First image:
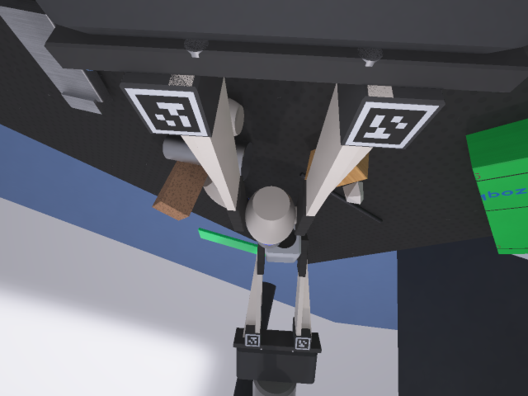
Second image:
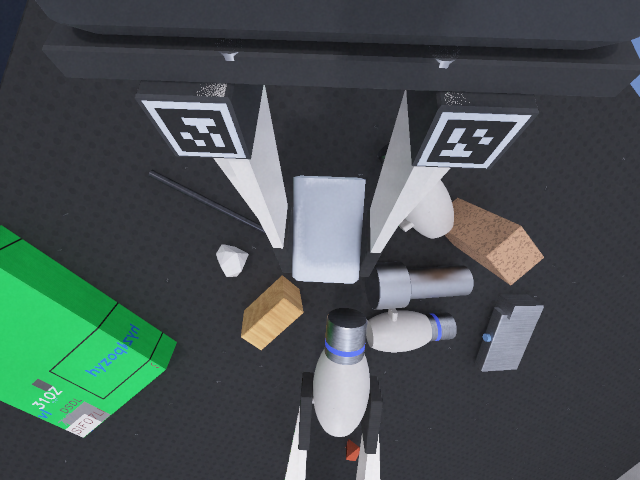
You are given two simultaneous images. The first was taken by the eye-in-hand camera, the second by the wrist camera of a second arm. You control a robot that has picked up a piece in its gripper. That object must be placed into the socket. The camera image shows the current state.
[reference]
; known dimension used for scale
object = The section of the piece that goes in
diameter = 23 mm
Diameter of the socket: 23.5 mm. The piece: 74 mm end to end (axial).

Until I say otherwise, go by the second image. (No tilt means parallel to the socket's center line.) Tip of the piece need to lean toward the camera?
No
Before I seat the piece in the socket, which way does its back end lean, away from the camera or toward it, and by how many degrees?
Away from the camera, by 2.3 degrees.
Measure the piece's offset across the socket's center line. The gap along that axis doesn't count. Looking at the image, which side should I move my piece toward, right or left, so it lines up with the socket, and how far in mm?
Left, 14 mm
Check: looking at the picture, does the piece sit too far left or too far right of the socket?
Too far right
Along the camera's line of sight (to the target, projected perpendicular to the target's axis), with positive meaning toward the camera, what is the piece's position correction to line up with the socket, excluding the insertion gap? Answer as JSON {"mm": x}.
{"mm": -5}
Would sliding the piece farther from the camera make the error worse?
No
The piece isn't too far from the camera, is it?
No, it isn't.
